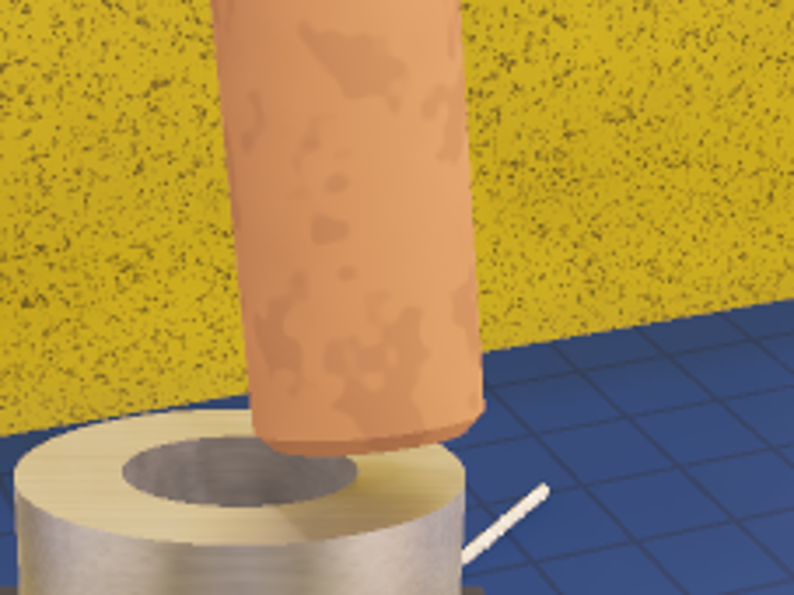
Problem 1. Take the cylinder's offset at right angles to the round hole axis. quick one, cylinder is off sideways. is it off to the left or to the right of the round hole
to the right

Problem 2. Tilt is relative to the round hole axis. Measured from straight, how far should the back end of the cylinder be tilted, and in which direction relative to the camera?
7°, toward the camera

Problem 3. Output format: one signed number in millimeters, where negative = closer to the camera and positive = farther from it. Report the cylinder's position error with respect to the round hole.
-2.2

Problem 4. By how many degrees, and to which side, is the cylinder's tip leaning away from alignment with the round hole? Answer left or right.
6 degrees, right

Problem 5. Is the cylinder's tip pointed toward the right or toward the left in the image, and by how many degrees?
Toward the right, 6°

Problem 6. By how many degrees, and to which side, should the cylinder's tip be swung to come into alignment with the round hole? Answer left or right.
6 degrees, left
